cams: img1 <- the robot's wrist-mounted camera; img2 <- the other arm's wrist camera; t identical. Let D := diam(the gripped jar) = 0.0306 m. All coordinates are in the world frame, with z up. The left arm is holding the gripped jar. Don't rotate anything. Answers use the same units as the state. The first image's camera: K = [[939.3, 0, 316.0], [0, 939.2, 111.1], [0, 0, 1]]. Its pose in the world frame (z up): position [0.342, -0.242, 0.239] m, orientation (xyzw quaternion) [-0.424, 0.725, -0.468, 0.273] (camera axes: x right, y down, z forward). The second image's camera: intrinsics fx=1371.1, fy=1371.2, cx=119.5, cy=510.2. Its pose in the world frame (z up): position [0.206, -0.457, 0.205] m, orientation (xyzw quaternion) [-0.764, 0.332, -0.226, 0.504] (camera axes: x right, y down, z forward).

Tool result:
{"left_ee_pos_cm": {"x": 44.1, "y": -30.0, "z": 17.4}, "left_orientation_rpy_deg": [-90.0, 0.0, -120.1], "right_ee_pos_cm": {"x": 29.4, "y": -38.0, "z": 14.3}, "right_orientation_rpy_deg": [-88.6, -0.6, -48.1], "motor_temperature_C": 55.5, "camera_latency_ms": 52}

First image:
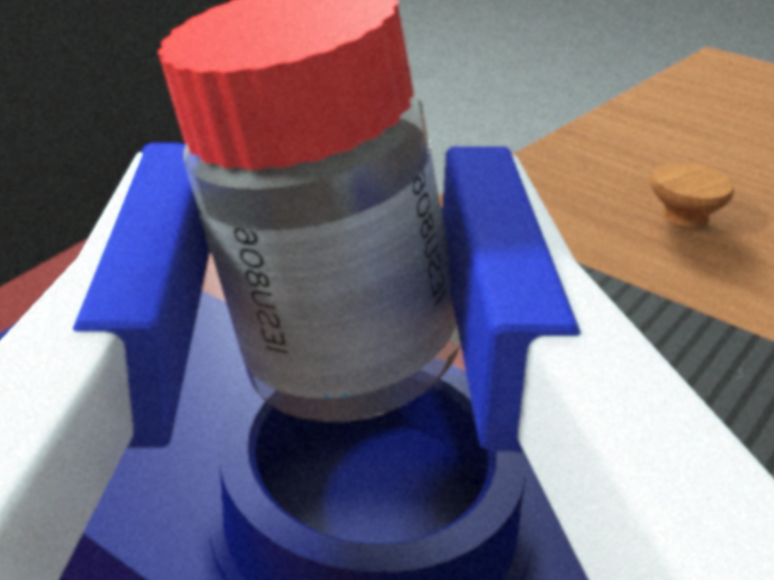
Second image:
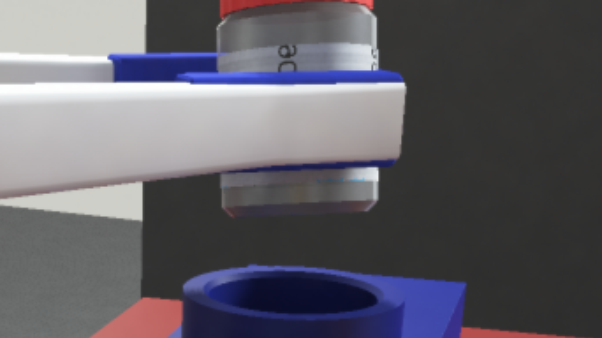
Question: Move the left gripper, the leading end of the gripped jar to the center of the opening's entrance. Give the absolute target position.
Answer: {"x": 43.8, "y": -30.1, "z": 15.9}
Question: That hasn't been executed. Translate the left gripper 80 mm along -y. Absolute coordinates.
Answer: {"x": 44.1, "y": -38.0, "z": 17.4}
